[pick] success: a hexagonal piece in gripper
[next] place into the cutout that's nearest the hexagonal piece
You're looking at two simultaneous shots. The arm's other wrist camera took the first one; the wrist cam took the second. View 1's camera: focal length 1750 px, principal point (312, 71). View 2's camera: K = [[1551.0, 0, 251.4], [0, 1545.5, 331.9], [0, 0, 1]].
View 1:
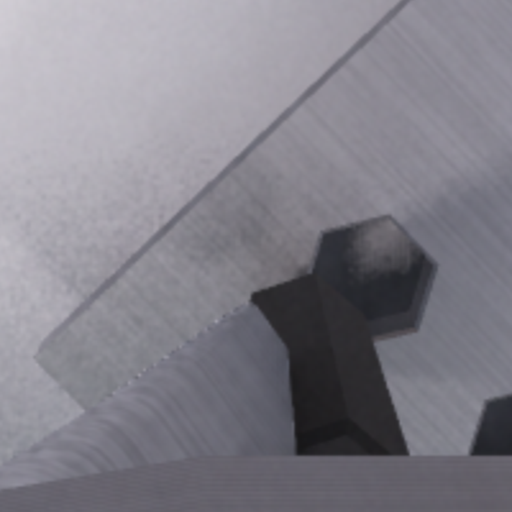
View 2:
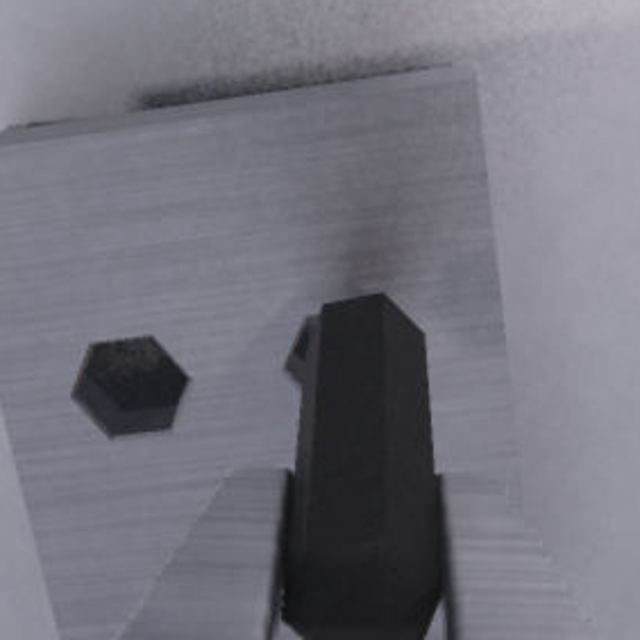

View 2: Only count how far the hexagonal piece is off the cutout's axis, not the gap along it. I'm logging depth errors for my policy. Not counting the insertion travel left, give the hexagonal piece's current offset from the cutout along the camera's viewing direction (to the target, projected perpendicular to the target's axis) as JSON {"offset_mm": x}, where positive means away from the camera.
{"offset_mm": -7.7}
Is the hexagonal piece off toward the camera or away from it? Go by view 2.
toward
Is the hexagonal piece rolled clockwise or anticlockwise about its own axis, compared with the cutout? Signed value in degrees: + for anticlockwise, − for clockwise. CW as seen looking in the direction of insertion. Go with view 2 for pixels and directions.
5
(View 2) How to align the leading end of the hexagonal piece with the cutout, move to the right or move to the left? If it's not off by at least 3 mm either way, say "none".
none
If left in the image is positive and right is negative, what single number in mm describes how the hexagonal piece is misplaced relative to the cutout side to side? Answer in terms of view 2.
-2.0 mm
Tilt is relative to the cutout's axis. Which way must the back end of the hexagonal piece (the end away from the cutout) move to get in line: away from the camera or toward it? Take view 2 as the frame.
Toward it
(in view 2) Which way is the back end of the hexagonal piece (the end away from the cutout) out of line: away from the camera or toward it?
Away from the camera
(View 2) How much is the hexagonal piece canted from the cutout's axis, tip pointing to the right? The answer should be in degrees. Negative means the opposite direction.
0
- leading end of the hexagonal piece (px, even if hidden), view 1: (301, 333)
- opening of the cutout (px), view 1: (369, 281)
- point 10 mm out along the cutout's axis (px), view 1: (375, 305)
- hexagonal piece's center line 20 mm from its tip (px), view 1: (310, 390)
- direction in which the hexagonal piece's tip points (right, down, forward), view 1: [-0.05, -0.10, 0.99]
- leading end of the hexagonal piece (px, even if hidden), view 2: (364, 341)
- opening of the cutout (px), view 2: (345, 363)
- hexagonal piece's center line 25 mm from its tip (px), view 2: (363, 455)
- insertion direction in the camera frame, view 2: [0.07, -0.39, 0.92]
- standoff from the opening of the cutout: 11.1 mm
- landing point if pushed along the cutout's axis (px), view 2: (365, 303)
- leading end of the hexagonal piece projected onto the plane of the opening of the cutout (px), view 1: (299, 305)
